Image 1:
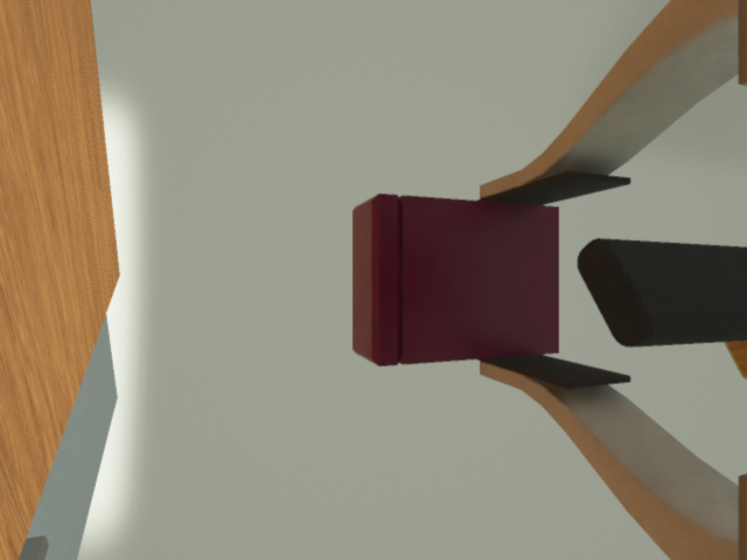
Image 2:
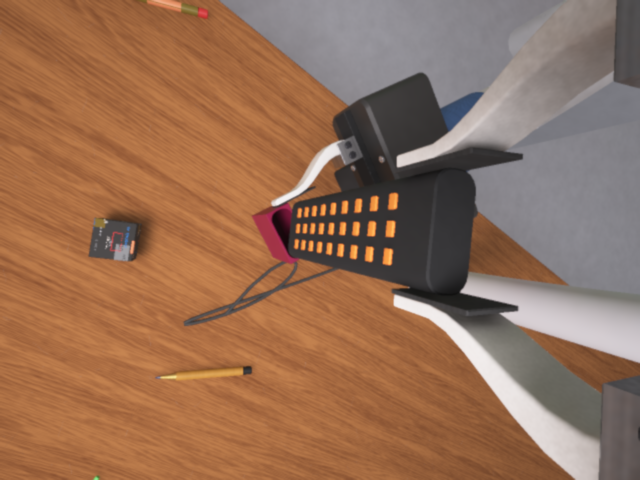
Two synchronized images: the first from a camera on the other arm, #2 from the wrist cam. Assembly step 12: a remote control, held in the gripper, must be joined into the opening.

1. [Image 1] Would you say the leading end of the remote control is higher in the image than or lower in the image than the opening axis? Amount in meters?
lower, 0.0033 m
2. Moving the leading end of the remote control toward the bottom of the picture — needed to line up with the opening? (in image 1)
no
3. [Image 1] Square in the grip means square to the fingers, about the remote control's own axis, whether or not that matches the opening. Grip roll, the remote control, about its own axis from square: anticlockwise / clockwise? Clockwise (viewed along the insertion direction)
clockwise
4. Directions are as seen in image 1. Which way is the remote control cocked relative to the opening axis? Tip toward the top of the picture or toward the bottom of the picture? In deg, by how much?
up, 1°
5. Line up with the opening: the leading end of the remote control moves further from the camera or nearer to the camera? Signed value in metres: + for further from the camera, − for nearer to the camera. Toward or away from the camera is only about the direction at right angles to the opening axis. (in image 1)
0.0005
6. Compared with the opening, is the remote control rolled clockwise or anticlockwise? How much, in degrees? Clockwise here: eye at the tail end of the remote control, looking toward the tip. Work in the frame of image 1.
clockwise, 34°
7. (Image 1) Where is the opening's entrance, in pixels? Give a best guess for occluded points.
(536, 279)
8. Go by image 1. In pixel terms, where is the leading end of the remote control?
(610, 290)
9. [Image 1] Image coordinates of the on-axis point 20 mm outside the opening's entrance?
(590, 279)
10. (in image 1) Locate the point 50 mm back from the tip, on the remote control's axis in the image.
(719, 291)
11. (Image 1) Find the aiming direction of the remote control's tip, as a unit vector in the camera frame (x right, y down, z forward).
[-0.94, -0.01, -0.33]
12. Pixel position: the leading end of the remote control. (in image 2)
(301, 229)
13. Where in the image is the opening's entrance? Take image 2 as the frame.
(289, 233)
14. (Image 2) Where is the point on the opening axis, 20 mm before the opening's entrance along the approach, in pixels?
(299, 234)
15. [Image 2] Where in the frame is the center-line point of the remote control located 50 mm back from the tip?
(333, 230)
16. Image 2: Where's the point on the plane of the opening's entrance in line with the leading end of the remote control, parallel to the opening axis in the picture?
(288, 229)
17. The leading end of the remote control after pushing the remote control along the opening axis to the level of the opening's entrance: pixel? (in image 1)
(537, 291)
